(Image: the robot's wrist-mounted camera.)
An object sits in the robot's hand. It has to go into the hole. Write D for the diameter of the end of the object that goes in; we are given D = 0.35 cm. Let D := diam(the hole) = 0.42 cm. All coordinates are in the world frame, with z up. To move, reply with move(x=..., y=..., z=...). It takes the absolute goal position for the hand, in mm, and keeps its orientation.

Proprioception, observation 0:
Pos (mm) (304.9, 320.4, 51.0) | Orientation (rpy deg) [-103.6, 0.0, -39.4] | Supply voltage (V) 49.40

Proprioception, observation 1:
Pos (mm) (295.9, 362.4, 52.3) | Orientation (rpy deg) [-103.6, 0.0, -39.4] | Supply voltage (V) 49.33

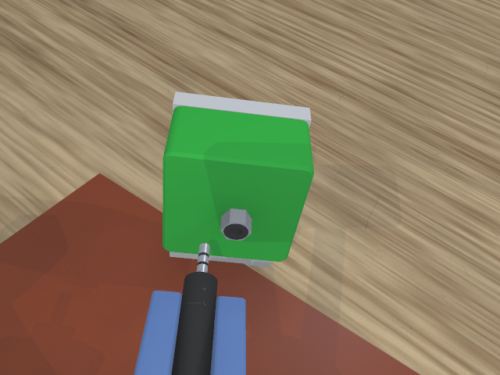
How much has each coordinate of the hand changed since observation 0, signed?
(-9.0, 42.0, 1.3)
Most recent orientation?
[-103.6, 0.0, -39.4]
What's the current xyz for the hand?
(295.9, 362.4, 52.3)
